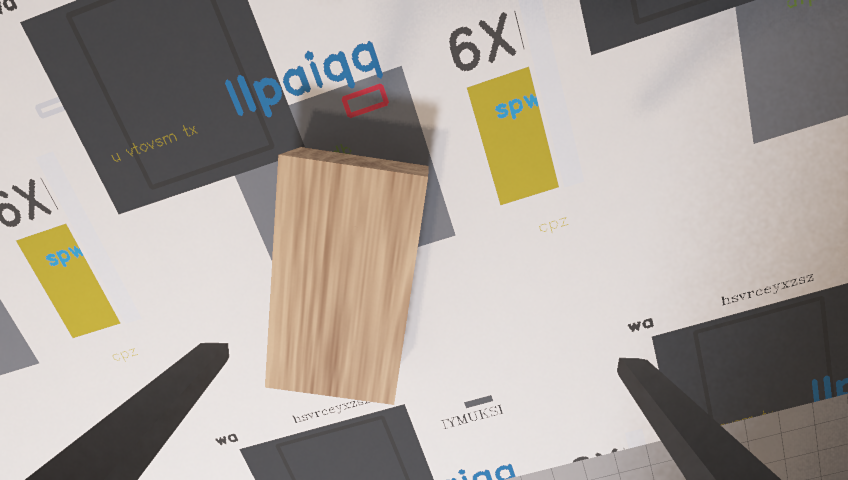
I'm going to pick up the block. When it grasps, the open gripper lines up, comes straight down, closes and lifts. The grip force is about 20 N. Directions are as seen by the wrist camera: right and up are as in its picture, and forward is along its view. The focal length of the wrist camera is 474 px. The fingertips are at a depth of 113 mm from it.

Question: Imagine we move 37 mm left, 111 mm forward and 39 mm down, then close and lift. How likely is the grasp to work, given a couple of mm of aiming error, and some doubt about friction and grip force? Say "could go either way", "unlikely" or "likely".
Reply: could go either way

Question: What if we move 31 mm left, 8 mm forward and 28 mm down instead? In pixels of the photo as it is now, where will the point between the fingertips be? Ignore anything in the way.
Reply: (302, 456)

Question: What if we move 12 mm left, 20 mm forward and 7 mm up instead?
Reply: (381, 315)

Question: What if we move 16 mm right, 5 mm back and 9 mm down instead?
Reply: (492, 403)

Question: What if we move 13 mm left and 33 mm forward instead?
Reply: (381, 330)

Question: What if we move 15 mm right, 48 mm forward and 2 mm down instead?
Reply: (468, 329)

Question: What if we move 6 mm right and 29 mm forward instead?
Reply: (442, 332)

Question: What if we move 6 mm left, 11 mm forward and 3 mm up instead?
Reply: (401, 336)
